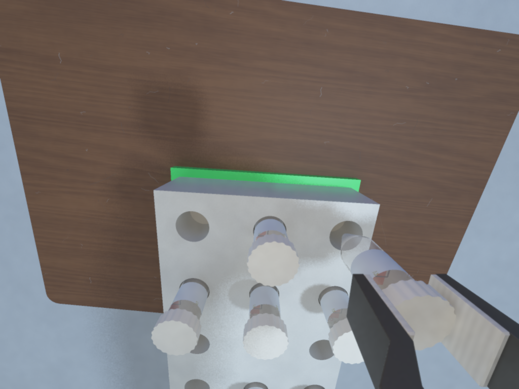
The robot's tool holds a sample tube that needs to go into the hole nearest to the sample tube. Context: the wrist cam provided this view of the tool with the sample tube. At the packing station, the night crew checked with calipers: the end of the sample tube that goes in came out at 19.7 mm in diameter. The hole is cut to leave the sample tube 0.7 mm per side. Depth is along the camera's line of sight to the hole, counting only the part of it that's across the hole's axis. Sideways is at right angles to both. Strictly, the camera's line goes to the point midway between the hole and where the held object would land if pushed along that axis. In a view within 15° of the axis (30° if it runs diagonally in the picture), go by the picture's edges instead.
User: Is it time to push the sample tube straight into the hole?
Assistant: Yes. It's lined up and straight, so guide it straight in.

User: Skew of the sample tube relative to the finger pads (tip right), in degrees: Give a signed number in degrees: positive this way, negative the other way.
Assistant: 0.0
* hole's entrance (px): (346, 236)
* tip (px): (345, 236)
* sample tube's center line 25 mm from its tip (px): (364, 259)
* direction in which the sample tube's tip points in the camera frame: [0.00, -0.29, 0.96]
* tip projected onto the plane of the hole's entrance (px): (345, 236)
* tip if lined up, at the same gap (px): (346, 236)
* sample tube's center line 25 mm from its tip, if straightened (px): (364, 259)
